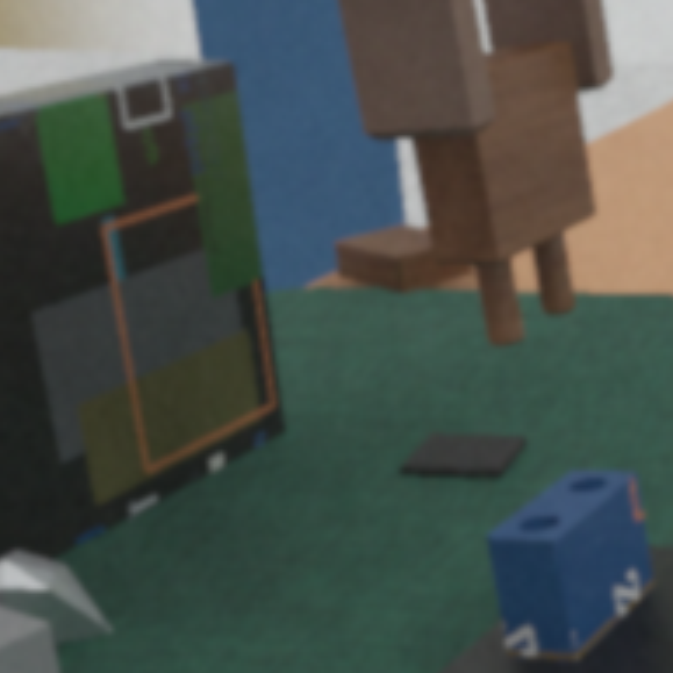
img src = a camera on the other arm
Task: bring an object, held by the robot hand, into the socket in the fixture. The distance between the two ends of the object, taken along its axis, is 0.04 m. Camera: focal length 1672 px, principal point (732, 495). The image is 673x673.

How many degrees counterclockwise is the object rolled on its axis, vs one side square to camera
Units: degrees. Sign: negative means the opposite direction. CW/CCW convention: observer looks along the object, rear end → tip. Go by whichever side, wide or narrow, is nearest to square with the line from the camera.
-32
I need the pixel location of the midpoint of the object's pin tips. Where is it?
(534, 326)
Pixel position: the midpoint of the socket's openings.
(564, 503)
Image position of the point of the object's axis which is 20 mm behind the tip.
(511, 194)
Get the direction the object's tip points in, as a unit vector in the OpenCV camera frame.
[0.12, 0.93, 0.35]
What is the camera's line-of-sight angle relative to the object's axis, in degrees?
76
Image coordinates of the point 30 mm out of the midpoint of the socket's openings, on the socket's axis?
(532, 318)
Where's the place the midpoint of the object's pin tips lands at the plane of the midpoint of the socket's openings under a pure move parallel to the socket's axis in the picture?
(564, 503)
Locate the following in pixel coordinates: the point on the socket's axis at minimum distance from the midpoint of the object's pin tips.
(534, 326)
